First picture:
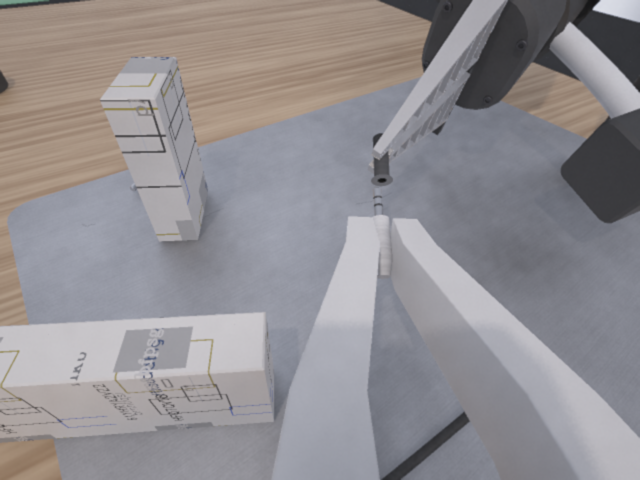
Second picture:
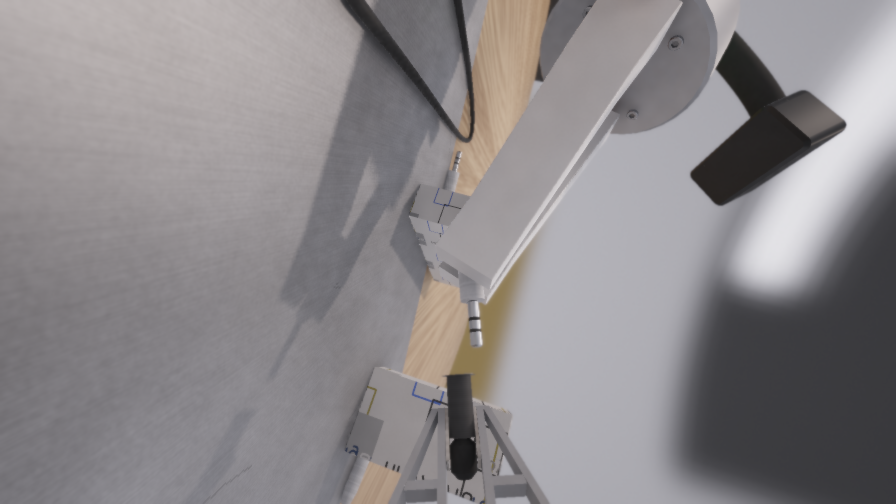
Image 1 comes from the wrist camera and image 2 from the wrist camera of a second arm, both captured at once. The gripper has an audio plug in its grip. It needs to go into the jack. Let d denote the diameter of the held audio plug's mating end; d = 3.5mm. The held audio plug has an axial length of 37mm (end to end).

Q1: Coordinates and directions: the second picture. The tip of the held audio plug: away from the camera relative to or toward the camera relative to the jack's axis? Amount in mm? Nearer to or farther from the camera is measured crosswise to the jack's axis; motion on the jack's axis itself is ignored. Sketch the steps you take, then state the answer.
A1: The second picture: tip at (476, 347), jack at (458, 375)
The first picture: tip at (376, 188), jack at (382, 180)
Let g be the gap along the axis, d the offset away from the second picture's camera, and s the offset to the right in the second picture
s ≈ 5.9 mm
In the second picture it looks 7.6 mm out along the axis: 1.0 g - 0.07 d = 7.6
In the first picture it looks -2.2 mm across the axis (right is positive): -0.97 d + 0.24 s = -2.2
Solving: g = 7.9 mm, d = 3.7 mm
Answer: 3.7 mm away
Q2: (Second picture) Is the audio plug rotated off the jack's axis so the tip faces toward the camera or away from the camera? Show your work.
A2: Tip at (476, 347)
20 mm back along its center line: (470, 282)
If it were straight, that would be at (471, 283)
The difference has a component of 0.7 px toward the camera
At about 1.01 px/mm, that's 0.7 / 1.01 = 0.7 mm
Its tail end leans asin(0.7 / 20) = 2° that way, so its tip points away from the camera
Answer: Away
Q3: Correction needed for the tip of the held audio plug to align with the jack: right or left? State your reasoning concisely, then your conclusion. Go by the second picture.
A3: Tip at (476, 347), jack at (458, 375)
Gap along the axis ≈ 7.8 mm
Pushed straight in, it lands at (479, 375)
Its miss has a component of 20.8 px right
Scale that way ≈ 3.55 px/mm
Offset = 20.8 / 3.55 = 5.9 mm
Answer: Left
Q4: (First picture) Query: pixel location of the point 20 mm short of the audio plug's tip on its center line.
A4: (380, 233)
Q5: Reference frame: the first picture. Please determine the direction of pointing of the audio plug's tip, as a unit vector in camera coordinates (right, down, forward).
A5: [-0.01, -0.92, 0.39]
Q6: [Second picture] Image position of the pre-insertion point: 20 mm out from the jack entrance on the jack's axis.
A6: (454, 305)
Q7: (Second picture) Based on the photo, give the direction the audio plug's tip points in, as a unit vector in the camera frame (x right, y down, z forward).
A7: [0.06, 0.92, -0.38]
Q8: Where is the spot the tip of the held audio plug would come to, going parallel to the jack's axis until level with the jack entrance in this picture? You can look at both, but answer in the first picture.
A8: (376, 172)
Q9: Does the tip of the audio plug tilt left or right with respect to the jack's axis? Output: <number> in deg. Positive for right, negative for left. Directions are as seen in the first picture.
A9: -2
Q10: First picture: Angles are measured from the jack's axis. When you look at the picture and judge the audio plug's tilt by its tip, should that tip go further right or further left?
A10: The tip should go further right.
